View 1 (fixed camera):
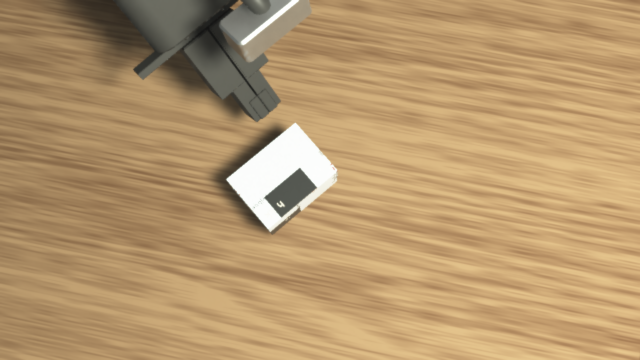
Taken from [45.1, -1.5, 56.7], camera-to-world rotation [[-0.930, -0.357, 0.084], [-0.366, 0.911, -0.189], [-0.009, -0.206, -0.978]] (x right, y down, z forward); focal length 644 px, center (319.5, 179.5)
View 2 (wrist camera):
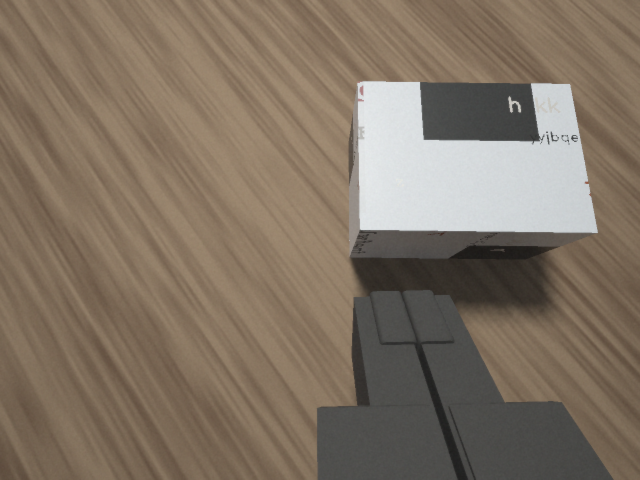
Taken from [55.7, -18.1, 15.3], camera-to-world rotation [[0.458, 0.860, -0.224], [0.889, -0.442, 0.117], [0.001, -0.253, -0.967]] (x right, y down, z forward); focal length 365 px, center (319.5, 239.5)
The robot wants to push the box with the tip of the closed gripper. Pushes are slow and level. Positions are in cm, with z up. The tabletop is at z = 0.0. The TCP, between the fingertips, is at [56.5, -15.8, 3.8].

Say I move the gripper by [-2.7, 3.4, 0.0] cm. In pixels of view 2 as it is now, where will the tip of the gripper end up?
[445, 204]

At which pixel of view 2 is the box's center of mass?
[449, 178]

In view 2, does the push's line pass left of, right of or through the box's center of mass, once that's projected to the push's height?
Through it

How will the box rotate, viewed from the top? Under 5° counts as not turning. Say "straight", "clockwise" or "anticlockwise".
straight

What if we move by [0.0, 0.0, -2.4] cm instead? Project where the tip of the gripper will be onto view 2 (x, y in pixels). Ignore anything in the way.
[383, 326]

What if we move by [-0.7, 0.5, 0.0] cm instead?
[401, 296]

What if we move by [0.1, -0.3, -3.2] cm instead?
[374, 331]

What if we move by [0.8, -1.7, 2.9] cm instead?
[374, 390]

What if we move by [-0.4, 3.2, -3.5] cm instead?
[441, 280]
